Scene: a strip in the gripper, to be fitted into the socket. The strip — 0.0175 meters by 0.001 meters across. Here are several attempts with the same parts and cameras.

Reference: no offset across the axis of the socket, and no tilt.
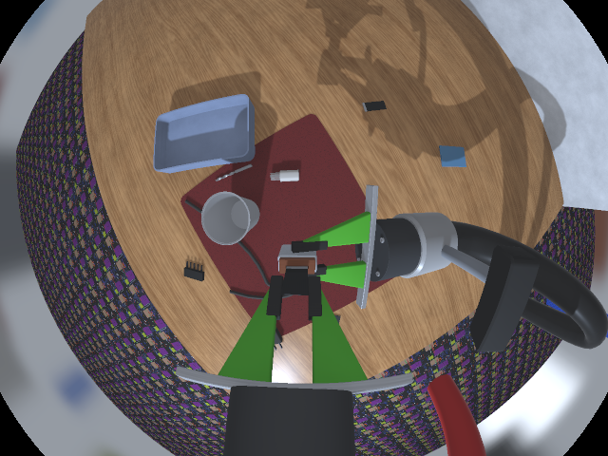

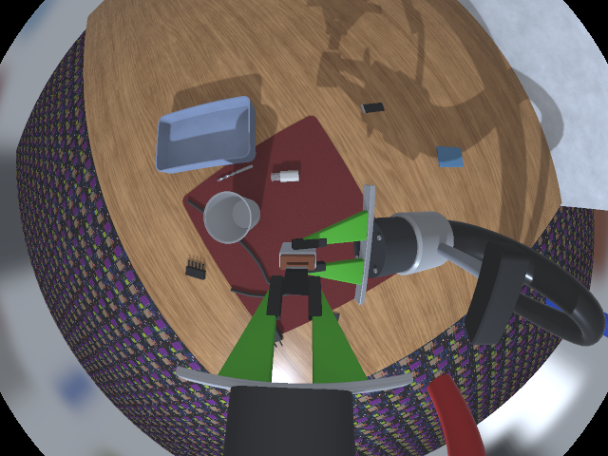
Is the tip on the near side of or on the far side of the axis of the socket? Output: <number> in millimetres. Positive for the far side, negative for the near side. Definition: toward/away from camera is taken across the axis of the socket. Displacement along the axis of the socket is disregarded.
0
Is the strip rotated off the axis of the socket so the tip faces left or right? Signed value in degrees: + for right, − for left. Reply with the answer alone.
0

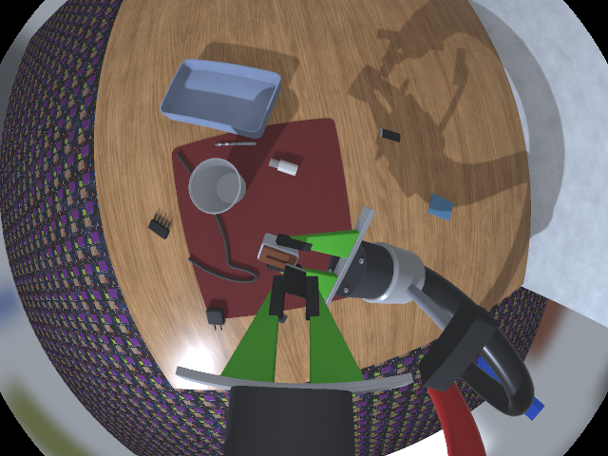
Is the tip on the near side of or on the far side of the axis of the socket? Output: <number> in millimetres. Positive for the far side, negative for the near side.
6
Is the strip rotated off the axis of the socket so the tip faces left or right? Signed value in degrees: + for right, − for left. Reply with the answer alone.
5
